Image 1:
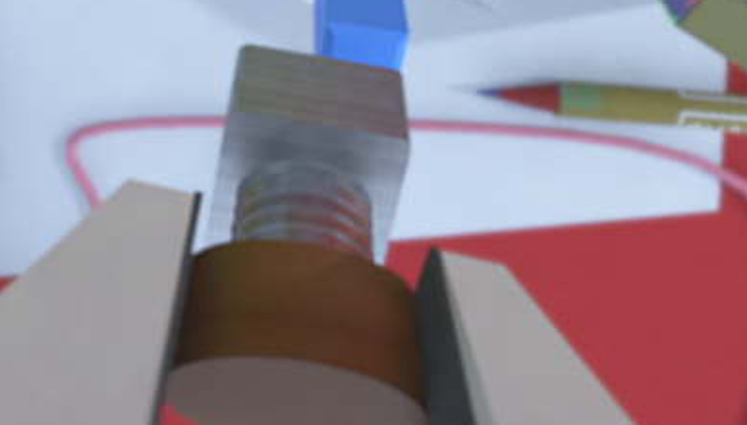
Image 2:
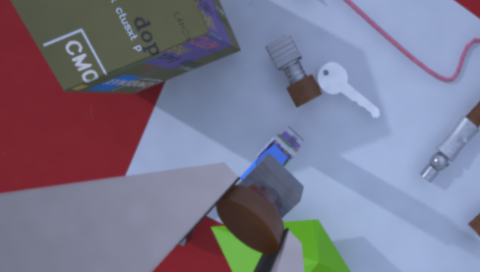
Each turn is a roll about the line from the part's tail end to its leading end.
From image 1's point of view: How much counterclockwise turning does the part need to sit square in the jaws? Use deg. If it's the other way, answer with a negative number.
-4

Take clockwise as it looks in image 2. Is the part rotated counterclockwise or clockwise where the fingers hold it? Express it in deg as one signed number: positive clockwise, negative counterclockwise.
-4
